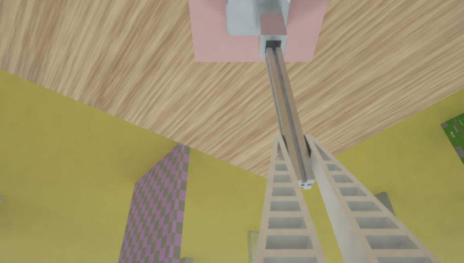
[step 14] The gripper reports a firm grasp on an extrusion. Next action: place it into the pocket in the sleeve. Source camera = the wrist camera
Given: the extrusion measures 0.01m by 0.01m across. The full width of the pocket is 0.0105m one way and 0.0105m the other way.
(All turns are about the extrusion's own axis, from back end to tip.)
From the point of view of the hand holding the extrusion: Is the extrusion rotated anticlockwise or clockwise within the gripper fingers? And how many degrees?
0.0 degrees
